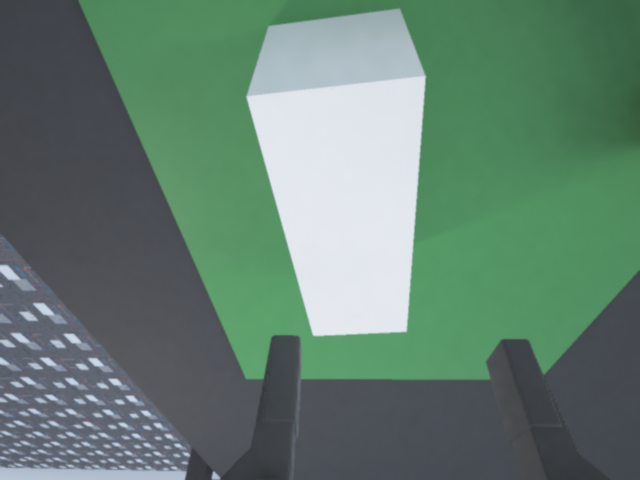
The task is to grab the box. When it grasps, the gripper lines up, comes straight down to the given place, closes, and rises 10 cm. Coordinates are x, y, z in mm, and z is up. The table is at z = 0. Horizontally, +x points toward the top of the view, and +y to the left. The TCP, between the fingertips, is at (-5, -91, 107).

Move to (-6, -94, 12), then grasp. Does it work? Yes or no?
No
